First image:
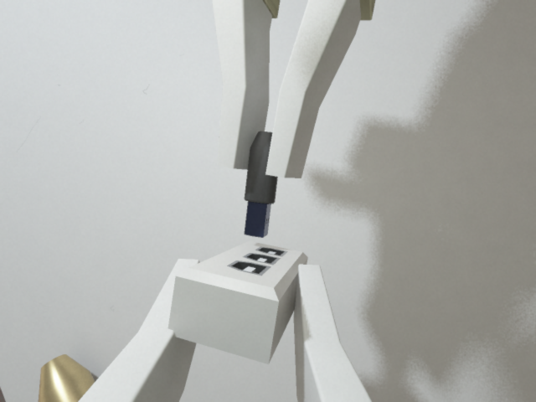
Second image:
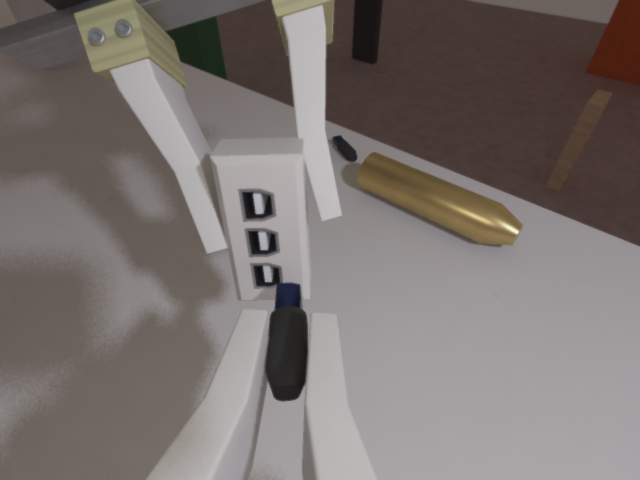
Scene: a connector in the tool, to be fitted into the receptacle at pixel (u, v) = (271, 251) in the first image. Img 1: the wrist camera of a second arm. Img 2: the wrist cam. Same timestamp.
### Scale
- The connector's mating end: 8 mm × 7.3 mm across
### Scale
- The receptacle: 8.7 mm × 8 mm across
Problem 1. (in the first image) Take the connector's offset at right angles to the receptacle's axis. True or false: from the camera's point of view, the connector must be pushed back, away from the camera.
False
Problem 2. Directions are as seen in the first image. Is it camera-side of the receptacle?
No.
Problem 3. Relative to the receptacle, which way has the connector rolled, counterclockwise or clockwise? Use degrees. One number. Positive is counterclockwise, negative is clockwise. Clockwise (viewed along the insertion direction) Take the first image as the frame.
3.7
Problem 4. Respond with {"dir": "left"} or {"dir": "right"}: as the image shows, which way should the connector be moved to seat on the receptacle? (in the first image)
{"dir": "right"}
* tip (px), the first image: [255, 235]
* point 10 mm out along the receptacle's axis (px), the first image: [275, 222]
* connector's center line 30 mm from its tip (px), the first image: [265, 151]
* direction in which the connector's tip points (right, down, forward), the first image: [-0.12, 0.99, 0.04]
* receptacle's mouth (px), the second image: [267, 275]
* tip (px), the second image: [290, 291]
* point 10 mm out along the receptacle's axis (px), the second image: [263, 296]
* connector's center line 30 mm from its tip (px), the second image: [287, 370]
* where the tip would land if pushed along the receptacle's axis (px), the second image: [290, 283]
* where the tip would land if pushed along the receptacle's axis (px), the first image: [254, 245]
